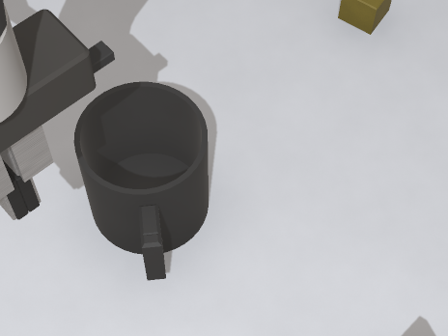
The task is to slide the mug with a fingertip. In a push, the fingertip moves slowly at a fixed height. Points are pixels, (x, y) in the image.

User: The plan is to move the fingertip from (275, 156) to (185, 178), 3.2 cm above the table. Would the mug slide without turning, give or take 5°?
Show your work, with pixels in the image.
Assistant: In the image, it goes mostly left.
The center of mass is at (147, 184).
The push's line passes through the center of mass.
Pushing left, through the center of mass, slides it with almost no turn.
Answer: Yes.
